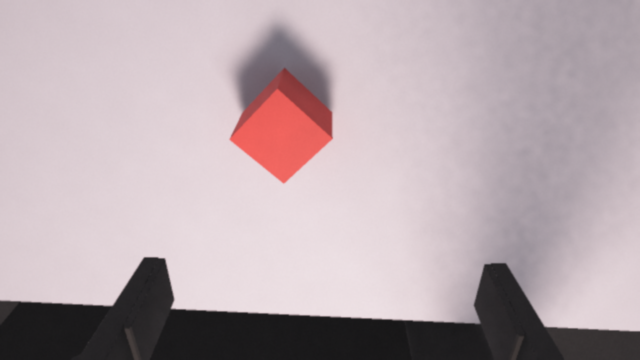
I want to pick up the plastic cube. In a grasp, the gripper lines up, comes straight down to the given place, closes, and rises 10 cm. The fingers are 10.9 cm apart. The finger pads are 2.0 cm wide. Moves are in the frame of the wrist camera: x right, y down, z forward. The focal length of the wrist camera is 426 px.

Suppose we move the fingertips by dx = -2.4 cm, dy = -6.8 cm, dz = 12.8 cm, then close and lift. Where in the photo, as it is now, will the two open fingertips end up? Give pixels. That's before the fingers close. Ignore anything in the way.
[202, 129] and [368, 132]

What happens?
It's held firmly, and lifts cleanly.
